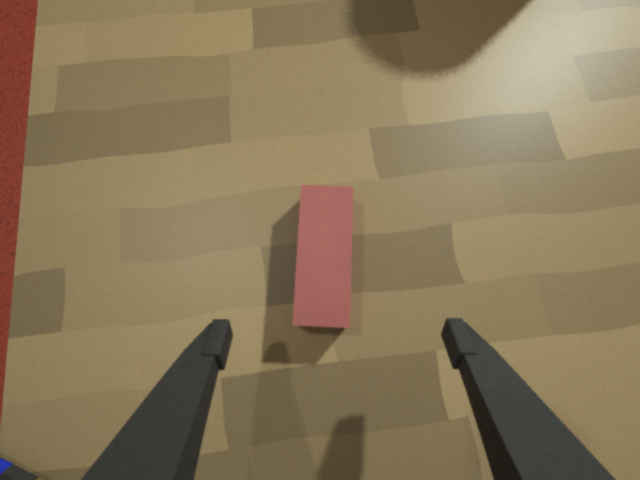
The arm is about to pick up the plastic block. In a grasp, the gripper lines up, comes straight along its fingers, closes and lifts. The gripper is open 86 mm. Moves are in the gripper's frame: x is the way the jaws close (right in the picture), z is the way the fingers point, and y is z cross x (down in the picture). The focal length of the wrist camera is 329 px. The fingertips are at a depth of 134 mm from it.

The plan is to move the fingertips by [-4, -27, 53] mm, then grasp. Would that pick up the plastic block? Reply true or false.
false

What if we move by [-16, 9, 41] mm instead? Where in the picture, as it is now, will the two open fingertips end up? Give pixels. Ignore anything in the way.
[221, 274] and [385, 273]

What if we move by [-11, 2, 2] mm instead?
[206, 326] and [413, 325]
